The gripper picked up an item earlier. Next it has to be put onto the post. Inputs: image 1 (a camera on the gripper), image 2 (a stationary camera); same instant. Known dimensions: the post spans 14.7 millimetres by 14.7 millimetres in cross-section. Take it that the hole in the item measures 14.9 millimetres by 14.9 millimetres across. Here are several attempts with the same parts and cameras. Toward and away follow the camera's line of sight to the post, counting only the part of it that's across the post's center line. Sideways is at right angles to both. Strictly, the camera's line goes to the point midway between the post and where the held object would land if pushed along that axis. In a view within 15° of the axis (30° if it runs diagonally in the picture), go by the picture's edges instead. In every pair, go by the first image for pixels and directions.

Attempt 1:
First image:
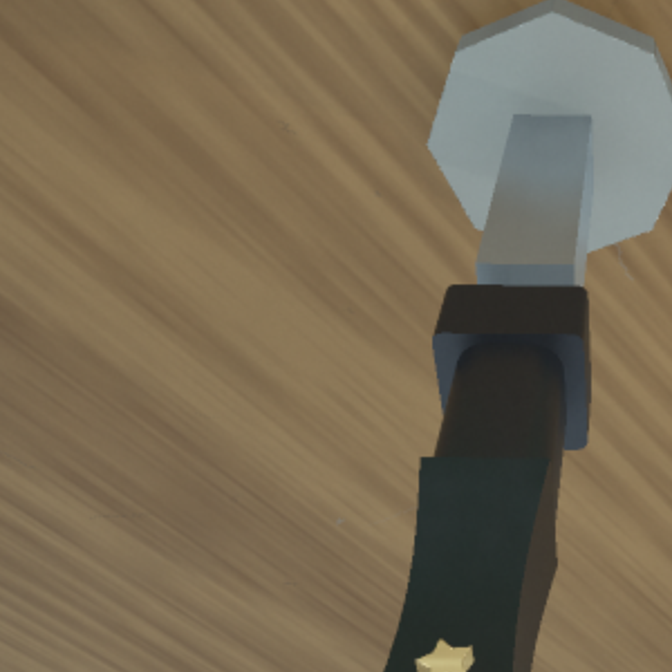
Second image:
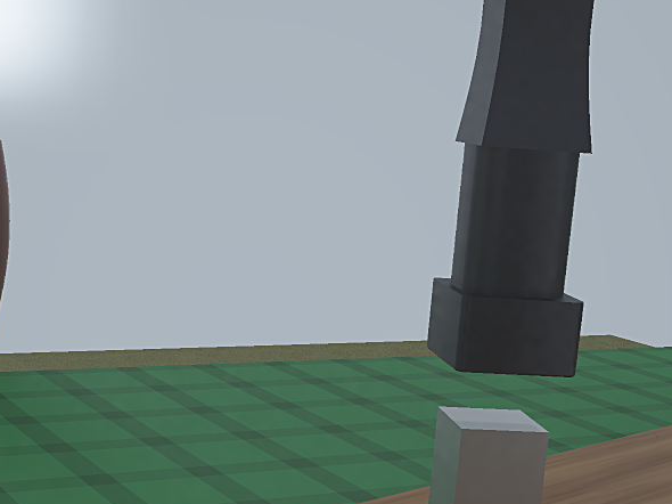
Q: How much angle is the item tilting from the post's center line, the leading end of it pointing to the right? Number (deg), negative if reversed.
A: 0

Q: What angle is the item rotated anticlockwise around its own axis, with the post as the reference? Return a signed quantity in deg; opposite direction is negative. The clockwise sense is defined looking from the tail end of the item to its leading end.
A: 0

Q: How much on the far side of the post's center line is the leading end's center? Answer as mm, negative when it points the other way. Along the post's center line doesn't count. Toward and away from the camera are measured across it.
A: 0.0

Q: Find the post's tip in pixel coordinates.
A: [527, 305]

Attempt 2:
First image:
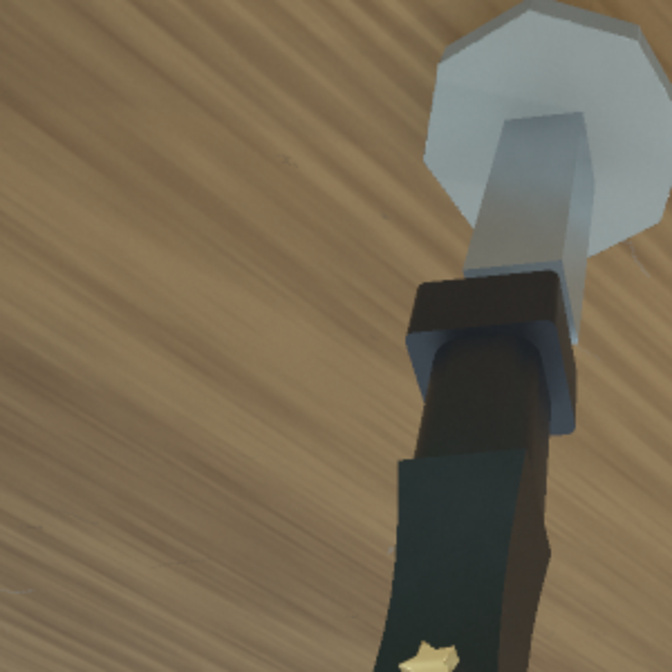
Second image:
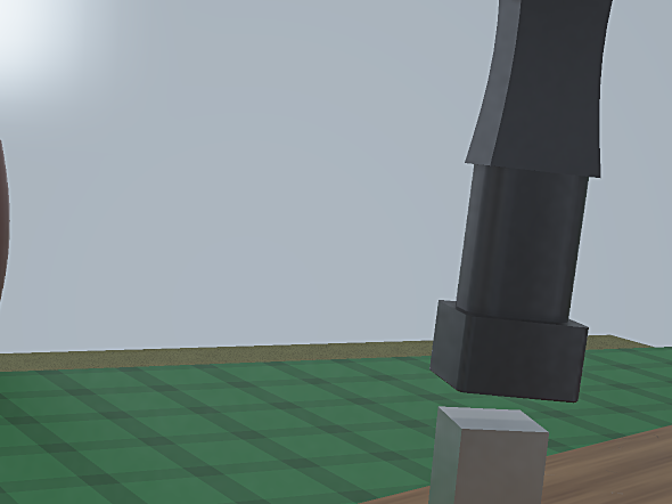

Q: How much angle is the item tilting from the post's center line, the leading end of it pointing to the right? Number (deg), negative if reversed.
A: -3

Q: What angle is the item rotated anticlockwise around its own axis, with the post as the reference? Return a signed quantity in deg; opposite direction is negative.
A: -1

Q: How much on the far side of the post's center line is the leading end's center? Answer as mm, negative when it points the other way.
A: 0.9

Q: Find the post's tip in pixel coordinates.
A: [521, 307]

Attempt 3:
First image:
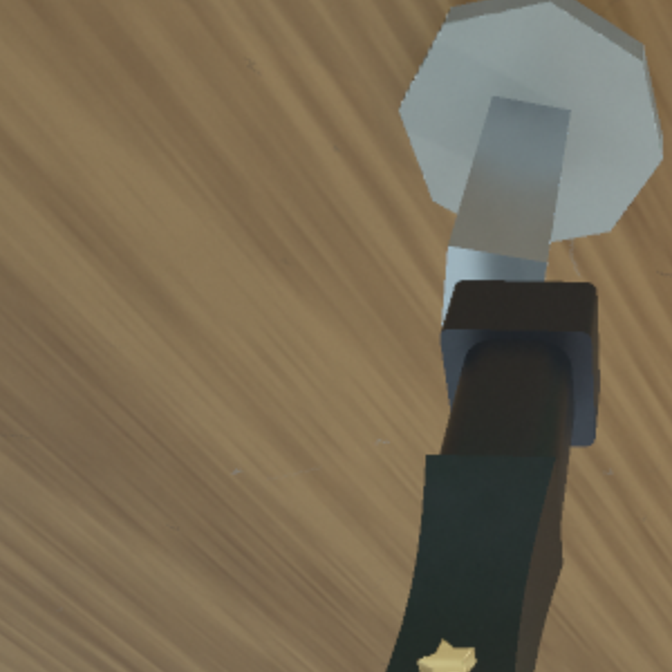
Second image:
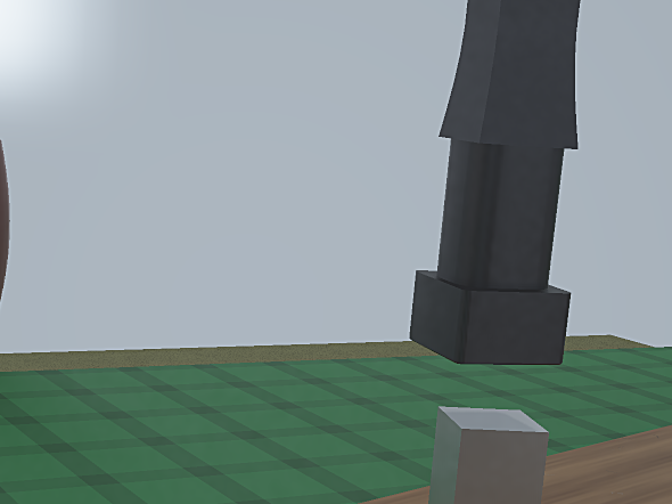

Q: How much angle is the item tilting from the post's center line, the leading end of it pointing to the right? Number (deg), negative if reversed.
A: 1

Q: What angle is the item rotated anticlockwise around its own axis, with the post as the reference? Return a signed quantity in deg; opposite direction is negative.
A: 10

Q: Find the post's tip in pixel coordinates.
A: [493, 295]

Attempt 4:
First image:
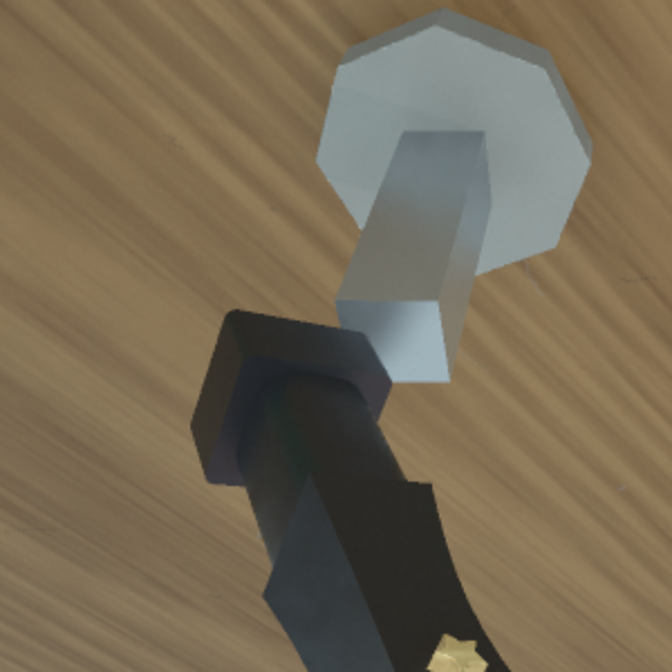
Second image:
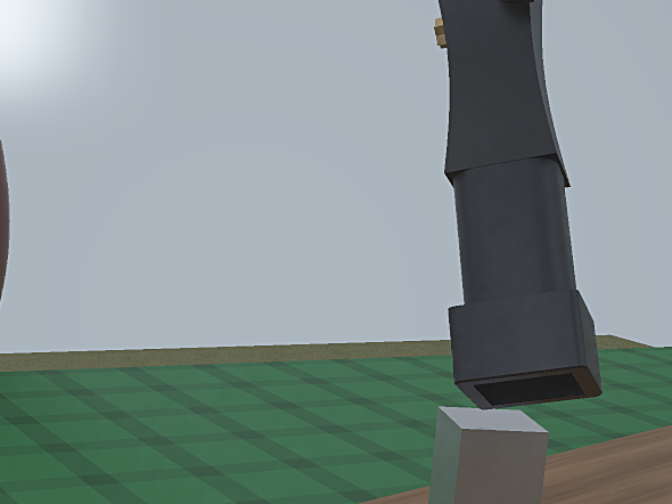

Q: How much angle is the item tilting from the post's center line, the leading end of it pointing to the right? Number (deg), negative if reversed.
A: -24

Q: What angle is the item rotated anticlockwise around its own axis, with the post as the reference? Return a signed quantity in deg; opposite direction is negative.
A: -29

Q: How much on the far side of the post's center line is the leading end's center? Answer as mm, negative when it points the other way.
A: 6.9

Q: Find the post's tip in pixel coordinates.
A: [393, 342]

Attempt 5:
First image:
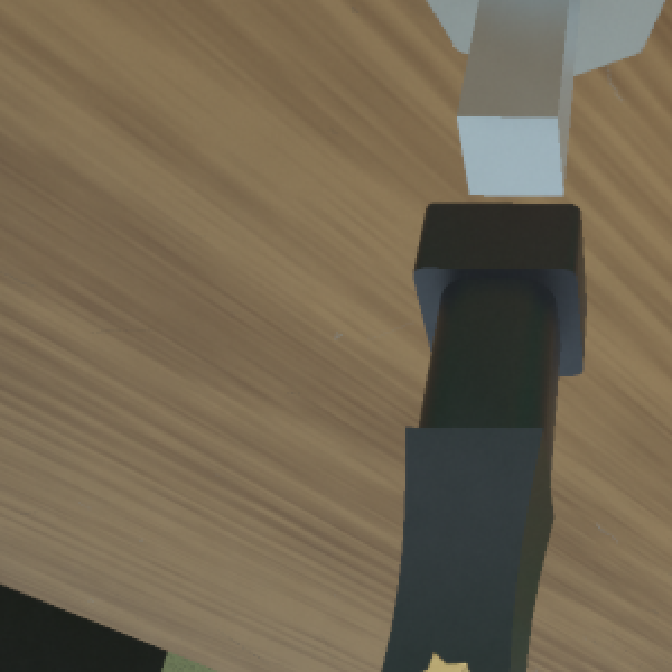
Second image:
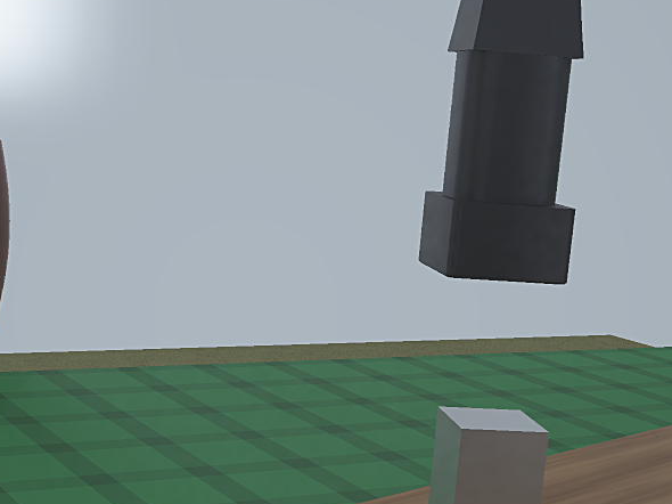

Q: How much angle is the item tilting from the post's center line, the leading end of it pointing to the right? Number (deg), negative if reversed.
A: 0

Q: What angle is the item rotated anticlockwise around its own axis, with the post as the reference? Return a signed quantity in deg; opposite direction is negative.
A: 0

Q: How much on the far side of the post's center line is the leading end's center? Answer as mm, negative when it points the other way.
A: -2.7

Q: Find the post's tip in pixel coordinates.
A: [512, 157]
